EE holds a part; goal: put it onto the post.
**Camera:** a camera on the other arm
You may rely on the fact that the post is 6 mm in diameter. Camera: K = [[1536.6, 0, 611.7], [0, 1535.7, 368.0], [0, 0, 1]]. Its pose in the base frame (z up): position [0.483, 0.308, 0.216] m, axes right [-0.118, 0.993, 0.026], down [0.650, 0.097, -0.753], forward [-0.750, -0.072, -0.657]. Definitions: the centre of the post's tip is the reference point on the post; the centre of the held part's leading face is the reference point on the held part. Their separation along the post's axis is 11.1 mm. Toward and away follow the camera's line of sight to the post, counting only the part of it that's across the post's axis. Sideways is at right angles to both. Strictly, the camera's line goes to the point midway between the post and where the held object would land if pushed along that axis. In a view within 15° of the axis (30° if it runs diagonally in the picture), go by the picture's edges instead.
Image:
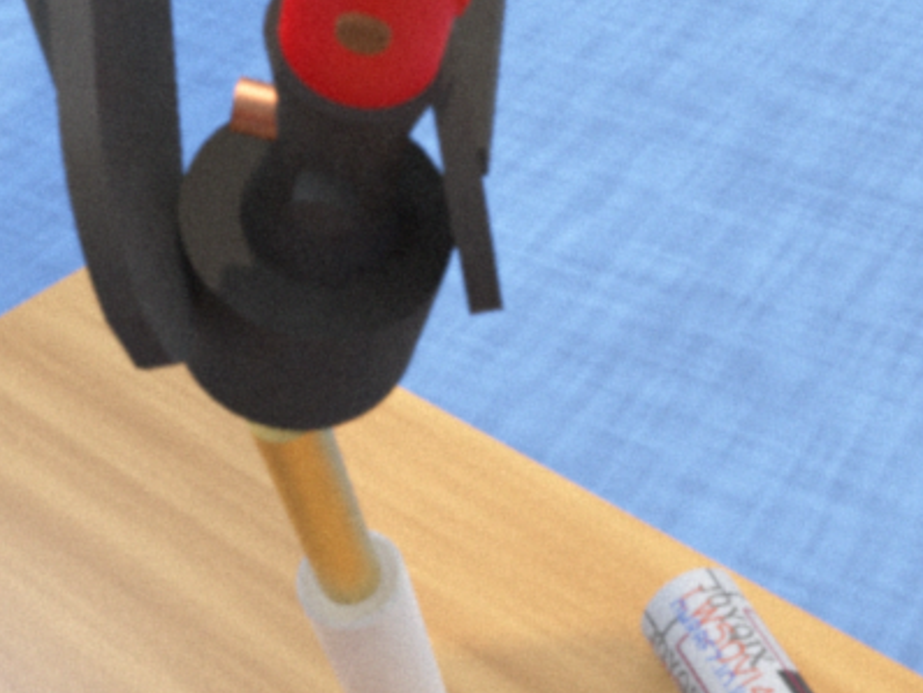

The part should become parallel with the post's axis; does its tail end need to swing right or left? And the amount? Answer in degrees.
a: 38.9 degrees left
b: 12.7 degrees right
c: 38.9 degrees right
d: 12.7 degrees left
d
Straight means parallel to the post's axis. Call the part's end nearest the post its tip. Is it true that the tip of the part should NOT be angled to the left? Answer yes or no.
yes
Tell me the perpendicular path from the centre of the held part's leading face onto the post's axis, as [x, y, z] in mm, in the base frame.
[1.0, -2.9, -0.3]
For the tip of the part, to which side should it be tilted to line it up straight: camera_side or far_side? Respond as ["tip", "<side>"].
["tip", "camera_side"]
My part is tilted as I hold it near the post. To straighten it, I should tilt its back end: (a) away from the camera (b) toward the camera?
a
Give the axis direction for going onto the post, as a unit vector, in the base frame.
[-0.31, 0.00, -0.95]
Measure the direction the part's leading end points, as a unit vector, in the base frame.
[-0.37, -0.30, -0.88]
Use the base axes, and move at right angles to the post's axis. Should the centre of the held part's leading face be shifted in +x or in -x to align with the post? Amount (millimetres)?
1.0 mm +x
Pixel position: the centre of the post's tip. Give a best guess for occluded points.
(283, 408)
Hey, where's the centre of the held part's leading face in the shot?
(296, 321)
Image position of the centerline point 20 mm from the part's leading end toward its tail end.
(329, 178)
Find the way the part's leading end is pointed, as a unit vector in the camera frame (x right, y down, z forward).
[-0.28, 0.39, 0.88]
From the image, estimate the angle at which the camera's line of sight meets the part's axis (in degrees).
25.5
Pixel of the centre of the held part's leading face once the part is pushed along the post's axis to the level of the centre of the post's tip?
(324, 400)
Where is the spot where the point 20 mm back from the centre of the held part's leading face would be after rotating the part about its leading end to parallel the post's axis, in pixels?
(233, 138)
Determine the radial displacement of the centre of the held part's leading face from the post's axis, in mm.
3.1
